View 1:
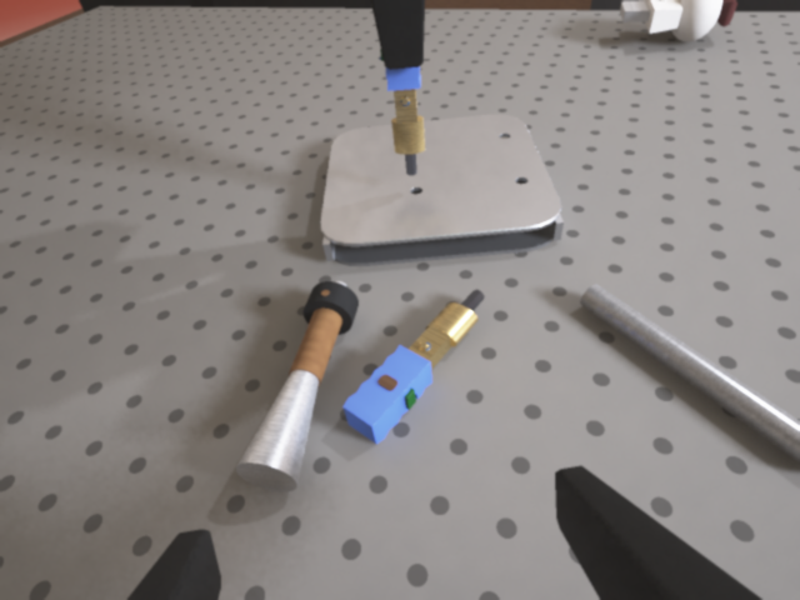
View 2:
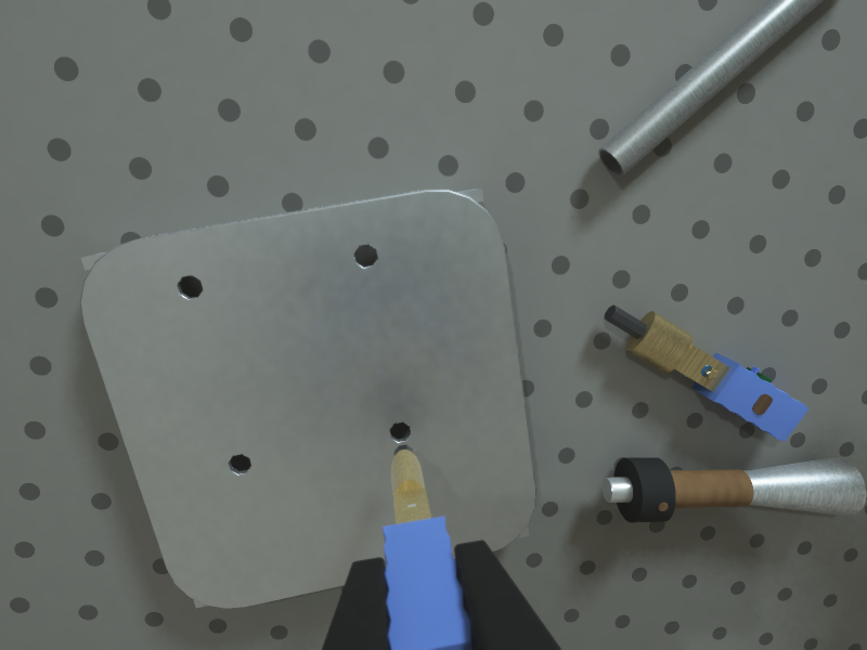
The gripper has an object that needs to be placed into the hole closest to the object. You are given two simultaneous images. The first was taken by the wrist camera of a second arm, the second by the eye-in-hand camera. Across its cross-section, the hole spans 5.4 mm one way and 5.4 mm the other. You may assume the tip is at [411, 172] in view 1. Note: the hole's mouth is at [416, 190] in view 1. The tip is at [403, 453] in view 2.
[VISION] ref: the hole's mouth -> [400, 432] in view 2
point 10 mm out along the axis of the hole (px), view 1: [414, 171]
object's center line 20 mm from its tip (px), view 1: [408, 129]
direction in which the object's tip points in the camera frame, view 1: [0.09, 0.70, 0.71]
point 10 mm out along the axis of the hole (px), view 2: [402, 449]
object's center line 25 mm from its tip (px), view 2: [411, 509]
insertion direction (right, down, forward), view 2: [-0.11, -0.24, 0.96]
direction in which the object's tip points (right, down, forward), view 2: [-0.12, -0.24, 0.96]
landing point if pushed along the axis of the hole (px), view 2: [401, 437]
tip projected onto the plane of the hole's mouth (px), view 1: [413, 190]
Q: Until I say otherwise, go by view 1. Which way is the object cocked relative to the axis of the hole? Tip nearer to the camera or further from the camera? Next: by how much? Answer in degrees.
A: 0 degrees
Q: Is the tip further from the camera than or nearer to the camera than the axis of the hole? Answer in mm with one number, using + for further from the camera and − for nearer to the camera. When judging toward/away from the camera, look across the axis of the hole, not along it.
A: 0.0
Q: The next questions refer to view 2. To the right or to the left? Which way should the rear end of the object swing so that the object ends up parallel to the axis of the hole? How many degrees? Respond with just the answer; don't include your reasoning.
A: 0 degrees
